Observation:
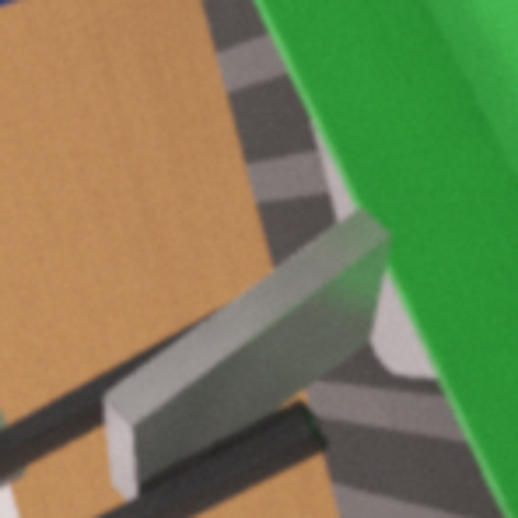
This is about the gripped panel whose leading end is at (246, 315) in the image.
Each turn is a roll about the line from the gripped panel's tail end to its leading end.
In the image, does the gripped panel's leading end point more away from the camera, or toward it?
toward
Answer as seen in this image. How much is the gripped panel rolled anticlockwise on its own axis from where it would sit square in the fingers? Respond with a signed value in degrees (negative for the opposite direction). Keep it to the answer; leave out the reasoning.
+16
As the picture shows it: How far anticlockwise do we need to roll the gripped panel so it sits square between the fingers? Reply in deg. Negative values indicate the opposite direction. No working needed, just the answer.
-16
